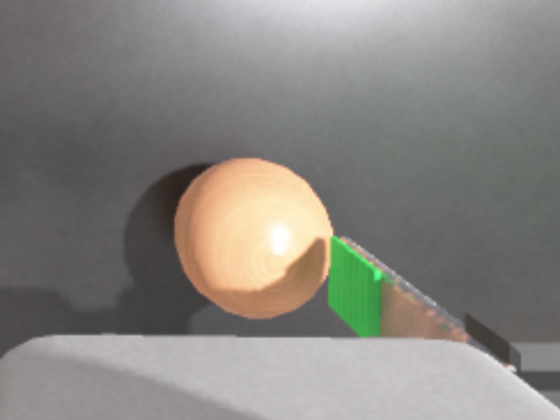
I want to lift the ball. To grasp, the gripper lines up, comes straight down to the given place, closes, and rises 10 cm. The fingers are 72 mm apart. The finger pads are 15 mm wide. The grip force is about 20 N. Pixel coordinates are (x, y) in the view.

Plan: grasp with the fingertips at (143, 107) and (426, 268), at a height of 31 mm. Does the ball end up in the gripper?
No.
